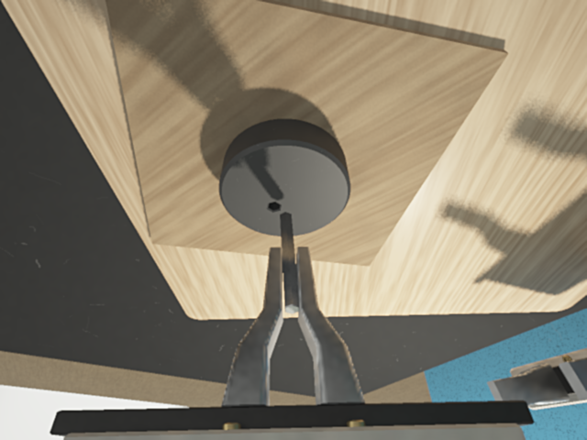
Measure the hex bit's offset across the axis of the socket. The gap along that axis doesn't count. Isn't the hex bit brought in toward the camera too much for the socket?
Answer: Yes
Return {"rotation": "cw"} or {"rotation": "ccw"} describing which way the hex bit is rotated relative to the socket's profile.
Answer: {"rotation": "ccw"}
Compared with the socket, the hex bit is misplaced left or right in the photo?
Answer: Right
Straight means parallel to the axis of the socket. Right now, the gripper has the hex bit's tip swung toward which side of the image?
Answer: Left
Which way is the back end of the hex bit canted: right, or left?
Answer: It's canted right.
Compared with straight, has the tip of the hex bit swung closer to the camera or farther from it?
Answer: farther
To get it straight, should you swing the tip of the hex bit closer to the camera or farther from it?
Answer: closer
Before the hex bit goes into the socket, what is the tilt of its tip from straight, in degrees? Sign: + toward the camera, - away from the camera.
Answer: -6°
